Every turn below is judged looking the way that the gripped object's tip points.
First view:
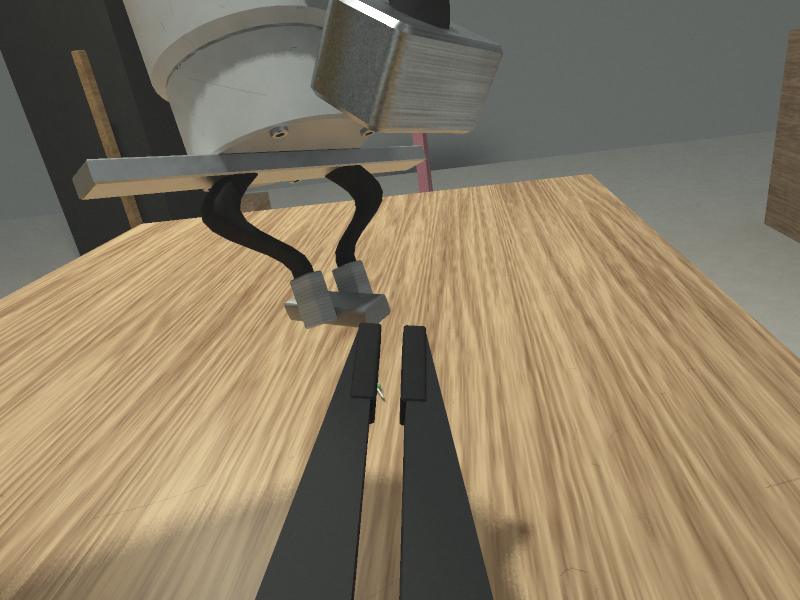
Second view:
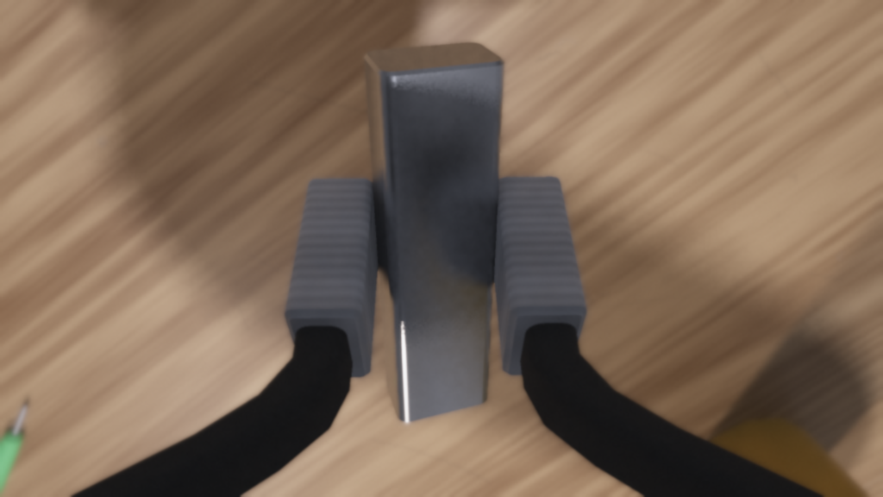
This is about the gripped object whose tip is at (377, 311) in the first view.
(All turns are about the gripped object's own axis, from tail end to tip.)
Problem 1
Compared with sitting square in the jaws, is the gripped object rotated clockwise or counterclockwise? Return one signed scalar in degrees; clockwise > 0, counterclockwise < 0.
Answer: 17
